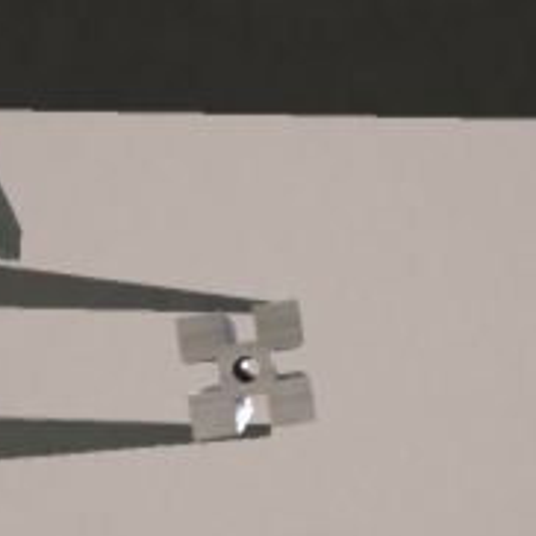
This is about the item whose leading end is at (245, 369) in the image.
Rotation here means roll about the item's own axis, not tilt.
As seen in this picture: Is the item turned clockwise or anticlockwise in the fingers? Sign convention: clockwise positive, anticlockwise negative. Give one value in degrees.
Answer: -11

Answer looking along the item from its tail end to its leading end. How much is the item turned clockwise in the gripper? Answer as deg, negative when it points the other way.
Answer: 11
